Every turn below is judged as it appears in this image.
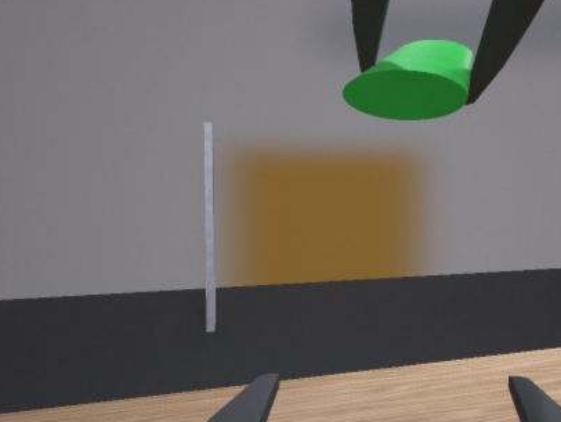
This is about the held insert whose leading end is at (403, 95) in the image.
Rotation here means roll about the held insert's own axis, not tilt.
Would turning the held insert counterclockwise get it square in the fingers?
No
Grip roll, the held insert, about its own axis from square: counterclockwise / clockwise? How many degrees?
Counterclockwise, 13 deg
